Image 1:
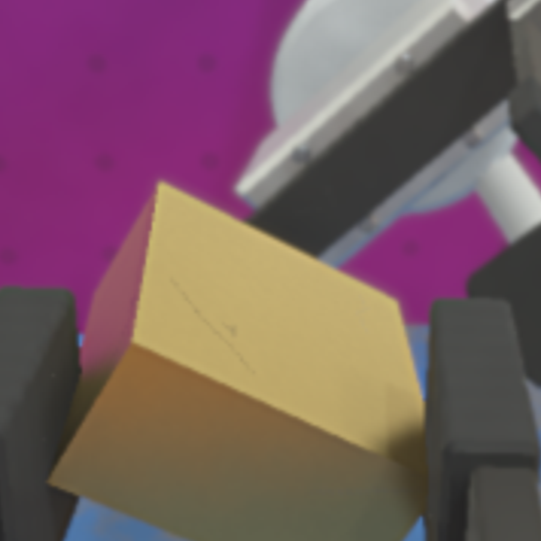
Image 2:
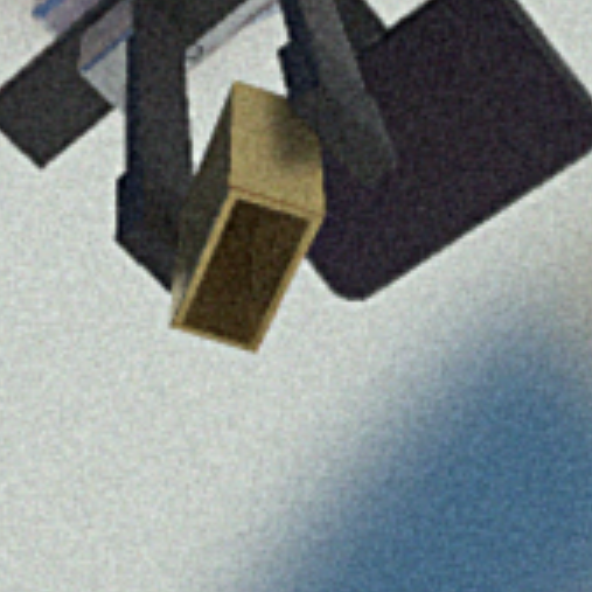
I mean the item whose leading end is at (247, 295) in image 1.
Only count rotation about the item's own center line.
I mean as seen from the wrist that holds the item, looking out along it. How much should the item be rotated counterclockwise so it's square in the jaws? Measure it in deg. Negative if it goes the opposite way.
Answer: 30
